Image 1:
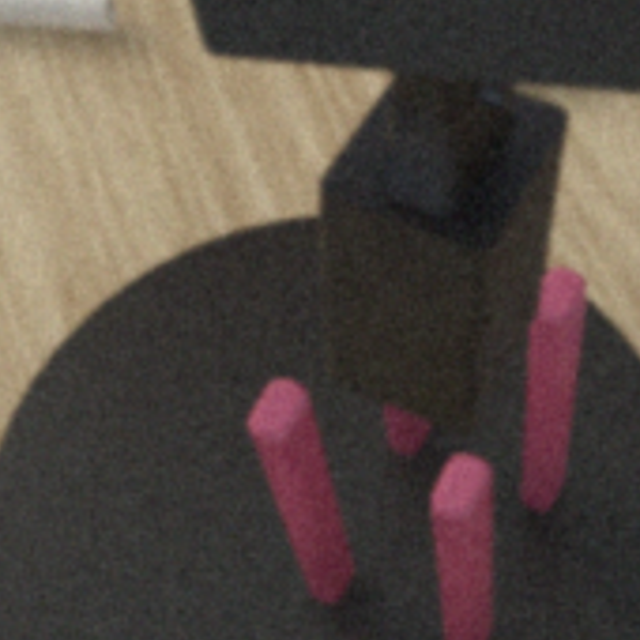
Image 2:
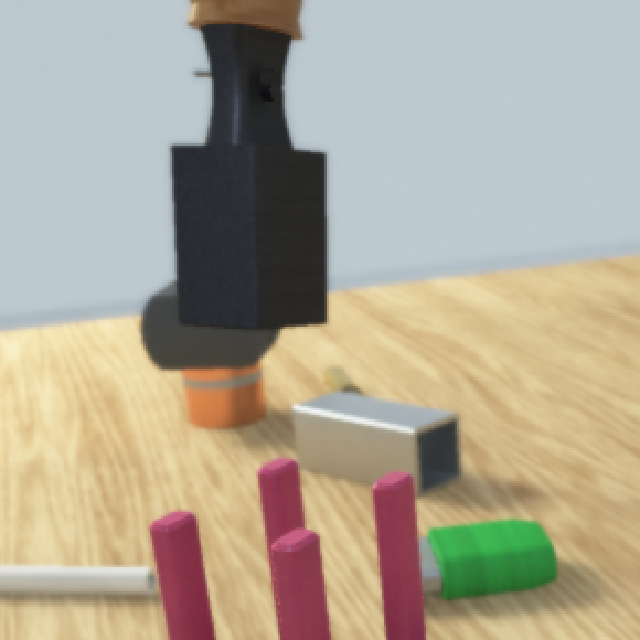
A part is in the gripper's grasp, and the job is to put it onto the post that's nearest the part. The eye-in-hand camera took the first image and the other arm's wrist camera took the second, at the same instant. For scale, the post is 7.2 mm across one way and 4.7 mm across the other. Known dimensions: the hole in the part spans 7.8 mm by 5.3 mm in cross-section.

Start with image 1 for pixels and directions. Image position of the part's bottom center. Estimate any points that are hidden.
(436, 344)

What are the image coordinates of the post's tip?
(461, 483)

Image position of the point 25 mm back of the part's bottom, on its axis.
(449, 95)

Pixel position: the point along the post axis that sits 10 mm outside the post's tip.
(459, 439)

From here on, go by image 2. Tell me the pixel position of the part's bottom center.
(254, 324)

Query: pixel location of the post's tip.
(294, 536)

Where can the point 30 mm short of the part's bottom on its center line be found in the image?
(247, 63)

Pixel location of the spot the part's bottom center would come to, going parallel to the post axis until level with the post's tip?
(282, 539)

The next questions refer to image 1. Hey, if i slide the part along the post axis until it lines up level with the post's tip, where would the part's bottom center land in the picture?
(447, 493)

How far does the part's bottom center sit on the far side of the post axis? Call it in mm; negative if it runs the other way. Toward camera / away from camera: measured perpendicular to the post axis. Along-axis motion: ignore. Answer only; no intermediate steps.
-1.0

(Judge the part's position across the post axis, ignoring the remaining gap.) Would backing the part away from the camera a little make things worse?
No

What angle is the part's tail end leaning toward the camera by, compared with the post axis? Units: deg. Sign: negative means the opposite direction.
-8

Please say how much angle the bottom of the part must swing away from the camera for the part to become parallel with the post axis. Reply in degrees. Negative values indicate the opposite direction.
+8

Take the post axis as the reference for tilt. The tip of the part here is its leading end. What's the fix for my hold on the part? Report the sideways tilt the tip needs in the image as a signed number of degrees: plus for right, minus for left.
5°

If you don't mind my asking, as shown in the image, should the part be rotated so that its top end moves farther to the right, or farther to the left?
Its top end should move 5° farther to the left.

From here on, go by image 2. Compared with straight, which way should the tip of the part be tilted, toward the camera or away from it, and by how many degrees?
Away from the camera, 7°

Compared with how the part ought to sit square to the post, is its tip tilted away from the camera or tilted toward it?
Toward it
